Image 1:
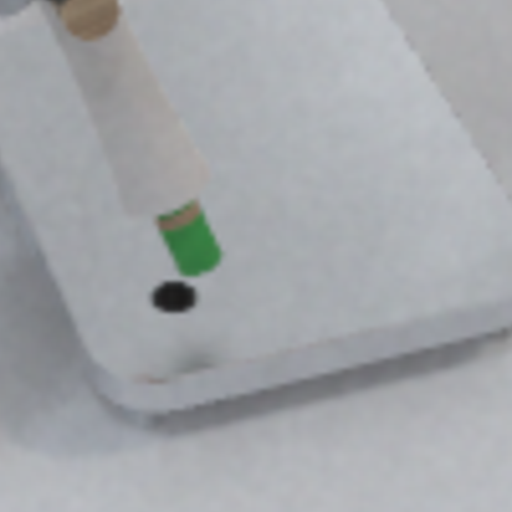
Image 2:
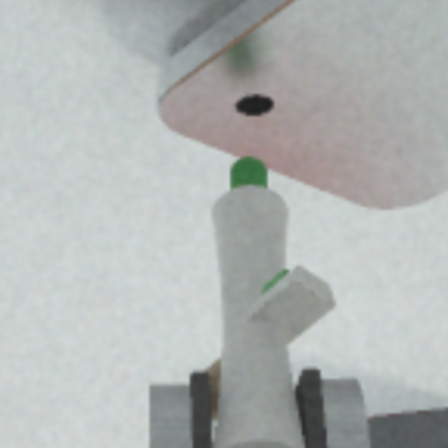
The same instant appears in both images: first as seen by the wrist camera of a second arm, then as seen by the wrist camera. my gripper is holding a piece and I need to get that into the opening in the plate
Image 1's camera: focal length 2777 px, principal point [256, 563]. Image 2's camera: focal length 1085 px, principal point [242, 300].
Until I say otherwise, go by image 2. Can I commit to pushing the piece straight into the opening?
No. Swing the piece's tail end 24 degrees to the far side, pivoting on its tip. Shift the piece 1.3 mm right and 4.0 mm to the near side. Then push it straight in.
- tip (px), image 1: [200, 263]
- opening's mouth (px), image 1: [174, 297]
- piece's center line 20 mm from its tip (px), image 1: [125, 101]
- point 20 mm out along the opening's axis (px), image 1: [170, 149]
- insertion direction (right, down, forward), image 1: [0.00, 0.67, 0.74]
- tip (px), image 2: [248, 171]
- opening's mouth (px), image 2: [254, 105]
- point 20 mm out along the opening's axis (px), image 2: [263, 245]
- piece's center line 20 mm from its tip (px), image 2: [252, 275]
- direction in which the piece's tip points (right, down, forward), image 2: [-0.02, -0.69, 0.72]
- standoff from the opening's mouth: 7.4 mm
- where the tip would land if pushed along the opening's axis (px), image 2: [245, 122]
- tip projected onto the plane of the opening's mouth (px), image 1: [201, 316]
